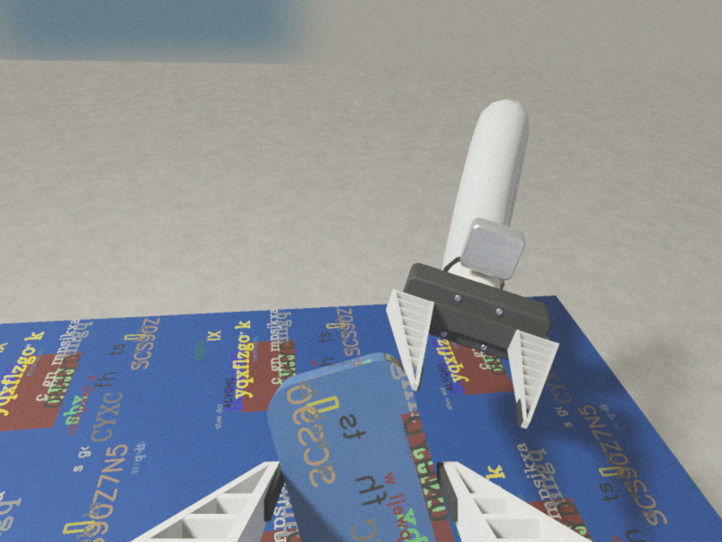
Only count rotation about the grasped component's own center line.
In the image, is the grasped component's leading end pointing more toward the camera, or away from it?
Away

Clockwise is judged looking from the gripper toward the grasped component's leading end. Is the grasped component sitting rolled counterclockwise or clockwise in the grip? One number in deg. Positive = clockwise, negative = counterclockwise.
-16
